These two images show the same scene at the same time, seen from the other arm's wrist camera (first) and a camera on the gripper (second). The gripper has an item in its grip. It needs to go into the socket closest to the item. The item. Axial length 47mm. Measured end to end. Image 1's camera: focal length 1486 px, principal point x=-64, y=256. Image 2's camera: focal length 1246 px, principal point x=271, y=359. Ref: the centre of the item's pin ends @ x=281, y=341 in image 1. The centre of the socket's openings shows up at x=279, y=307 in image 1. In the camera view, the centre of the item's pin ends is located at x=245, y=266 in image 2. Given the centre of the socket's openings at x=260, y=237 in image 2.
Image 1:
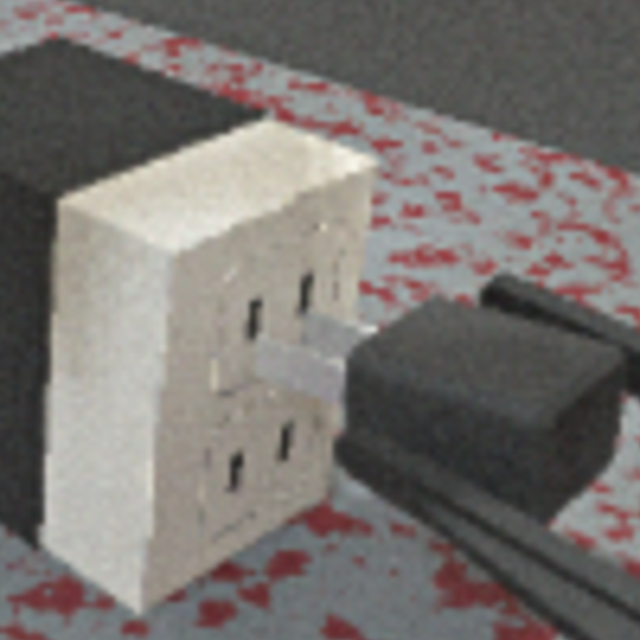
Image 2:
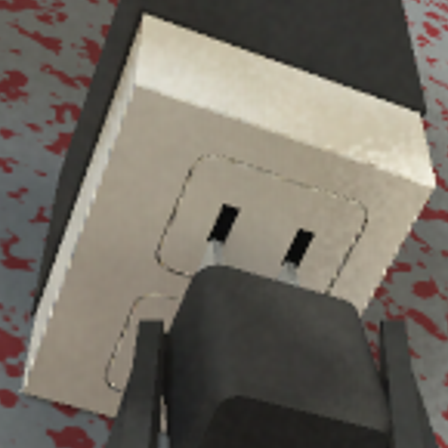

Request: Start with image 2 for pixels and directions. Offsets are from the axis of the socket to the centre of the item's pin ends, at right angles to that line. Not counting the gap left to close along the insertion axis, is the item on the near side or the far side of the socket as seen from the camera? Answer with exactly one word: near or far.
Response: far

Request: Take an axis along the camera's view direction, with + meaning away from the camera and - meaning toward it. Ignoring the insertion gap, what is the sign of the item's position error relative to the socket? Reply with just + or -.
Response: +

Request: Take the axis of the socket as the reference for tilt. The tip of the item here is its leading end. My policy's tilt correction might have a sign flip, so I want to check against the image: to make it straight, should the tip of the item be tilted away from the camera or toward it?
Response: The tip should be tilted toward the camera.

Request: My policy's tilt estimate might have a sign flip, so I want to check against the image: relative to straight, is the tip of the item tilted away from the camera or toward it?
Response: The tip is tilted away from the camera.

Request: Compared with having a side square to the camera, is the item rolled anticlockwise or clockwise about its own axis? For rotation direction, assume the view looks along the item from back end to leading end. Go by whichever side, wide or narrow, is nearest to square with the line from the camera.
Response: clockwise

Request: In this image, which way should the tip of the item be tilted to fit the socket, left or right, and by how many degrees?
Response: Right, 6 degrees

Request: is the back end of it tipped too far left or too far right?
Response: right

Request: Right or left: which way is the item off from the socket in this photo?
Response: It's off to the left.

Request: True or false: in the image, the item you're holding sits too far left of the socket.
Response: True

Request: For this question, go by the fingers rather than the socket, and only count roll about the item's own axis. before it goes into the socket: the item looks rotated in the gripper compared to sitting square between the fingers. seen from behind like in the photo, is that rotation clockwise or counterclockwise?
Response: clockwise

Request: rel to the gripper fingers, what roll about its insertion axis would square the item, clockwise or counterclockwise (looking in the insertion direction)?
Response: counterclockwise
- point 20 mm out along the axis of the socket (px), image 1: x=390, y=360
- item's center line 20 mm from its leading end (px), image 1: x=398, y=379
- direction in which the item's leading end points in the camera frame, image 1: [-0.70, -0.24, 0.67]
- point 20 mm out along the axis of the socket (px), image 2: x=262, y=316
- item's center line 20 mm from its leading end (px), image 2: x=260, y=339
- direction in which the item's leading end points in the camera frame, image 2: [-0.13, -0.60, 0.79]
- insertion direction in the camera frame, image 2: [-0.02, -0.65, 0.76]
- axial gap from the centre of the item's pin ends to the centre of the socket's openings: 1.4 mm
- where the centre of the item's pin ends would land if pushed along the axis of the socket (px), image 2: x=245, y=260
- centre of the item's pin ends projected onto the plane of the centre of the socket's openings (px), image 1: x=273, y=337
